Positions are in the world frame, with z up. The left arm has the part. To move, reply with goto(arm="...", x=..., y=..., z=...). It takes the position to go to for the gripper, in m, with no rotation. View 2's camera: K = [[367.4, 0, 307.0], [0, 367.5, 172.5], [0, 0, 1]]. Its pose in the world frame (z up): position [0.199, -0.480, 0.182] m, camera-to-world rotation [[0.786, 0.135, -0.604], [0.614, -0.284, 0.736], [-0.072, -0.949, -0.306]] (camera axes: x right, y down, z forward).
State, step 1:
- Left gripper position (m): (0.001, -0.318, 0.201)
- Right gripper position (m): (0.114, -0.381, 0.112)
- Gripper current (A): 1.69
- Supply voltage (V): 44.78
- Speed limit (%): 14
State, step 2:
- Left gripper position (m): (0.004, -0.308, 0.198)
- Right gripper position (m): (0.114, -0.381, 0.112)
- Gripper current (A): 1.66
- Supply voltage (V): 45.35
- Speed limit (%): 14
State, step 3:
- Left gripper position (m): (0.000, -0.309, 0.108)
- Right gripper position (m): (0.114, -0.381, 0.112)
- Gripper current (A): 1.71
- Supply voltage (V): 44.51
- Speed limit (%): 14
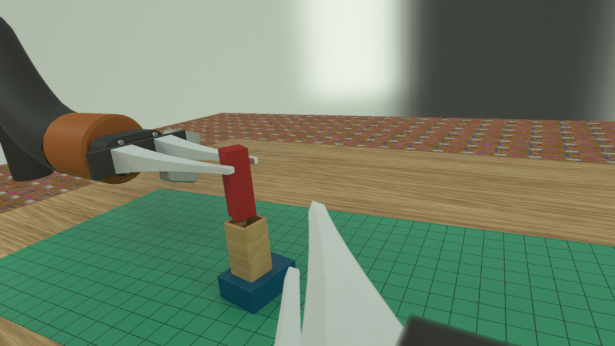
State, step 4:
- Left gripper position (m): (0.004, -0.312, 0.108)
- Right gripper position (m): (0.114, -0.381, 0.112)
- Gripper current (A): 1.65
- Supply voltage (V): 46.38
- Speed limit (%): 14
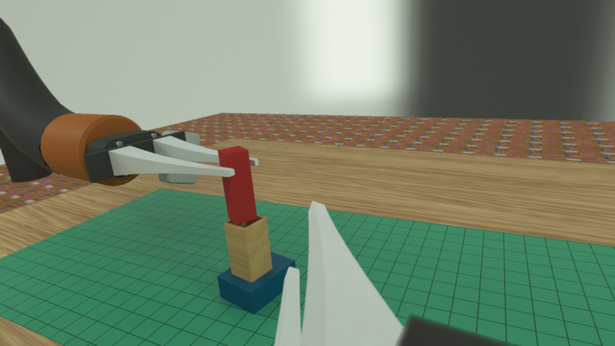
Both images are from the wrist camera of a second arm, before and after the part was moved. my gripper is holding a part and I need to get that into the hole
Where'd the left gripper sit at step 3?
(0.000, -0.309, 0.108)

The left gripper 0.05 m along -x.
goto(arm="left", x=-0.046, y=-0.312, z=0.108)
